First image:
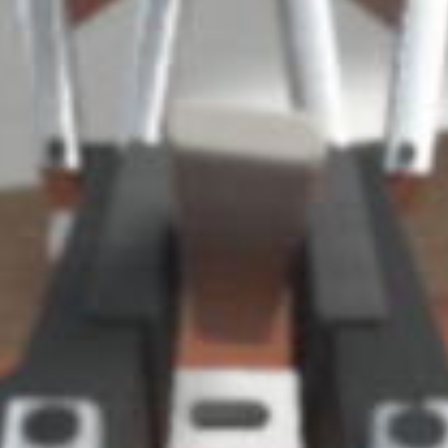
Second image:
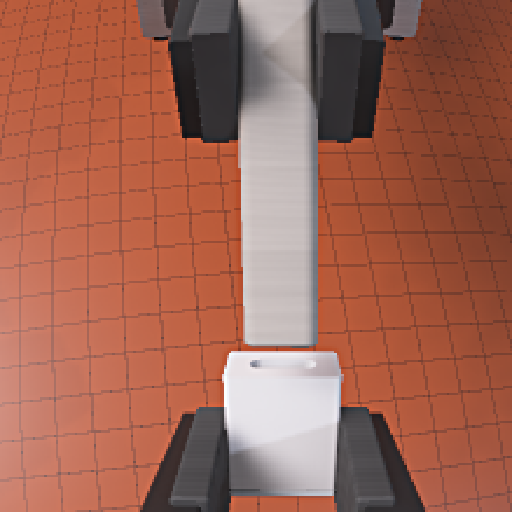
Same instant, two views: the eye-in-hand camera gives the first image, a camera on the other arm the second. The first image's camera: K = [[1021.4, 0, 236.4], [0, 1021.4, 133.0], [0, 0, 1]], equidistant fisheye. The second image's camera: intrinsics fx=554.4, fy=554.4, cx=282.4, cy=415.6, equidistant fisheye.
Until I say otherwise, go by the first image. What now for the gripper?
Swing the held peg's tail end 4° toward the top of the picture, pivoting on its tip. Turn it 7° anticlockwise, as seen from its tail end. Move the held peg 12.3 mm toward the bottom of the picture. Then push it straight in.

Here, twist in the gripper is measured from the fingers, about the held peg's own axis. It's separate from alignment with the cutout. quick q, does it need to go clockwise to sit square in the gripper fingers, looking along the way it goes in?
no
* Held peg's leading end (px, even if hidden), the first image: [231, 330]
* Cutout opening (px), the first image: [229, 415]
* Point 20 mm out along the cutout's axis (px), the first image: [228, 392]
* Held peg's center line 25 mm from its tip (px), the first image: [233, 298]
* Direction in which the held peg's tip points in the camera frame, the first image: [-0.02, 0.36, 0.93]
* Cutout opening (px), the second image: [282, 363]
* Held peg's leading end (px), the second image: [281, 345]
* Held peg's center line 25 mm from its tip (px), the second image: [279, 201]
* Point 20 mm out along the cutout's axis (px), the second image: [282, 265]
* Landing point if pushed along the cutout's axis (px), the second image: [281, 387]
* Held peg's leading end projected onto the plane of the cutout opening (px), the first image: [231, 342]

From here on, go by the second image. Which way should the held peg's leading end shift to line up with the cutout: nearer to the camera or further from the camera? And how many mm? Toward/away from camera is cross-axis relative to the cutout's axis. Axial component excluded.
Further, 12.3 mm

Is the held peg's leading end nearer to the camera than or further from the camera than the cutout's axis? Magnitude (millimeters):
Nearer, 12.3 mm

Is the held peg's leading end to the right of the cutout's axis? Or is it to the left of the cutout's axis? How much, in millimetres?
Left, 0.3 mm

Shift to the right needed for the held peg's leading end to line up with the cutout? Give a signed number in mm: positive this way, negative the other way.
0.3
